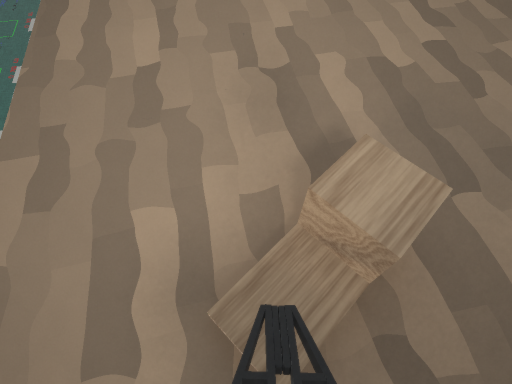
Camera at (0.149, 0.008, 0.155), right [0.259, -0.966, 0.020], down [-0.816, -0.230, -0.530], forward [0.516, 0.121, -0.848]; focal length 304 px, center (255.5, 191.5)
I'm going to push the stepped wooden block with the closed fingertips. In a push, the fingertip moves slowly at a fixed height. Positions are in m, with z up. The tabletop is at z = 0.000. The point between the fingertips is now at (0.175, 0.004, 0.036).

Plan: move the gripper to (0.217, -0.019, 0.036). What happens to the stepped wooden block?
It slides along with almost no turn.
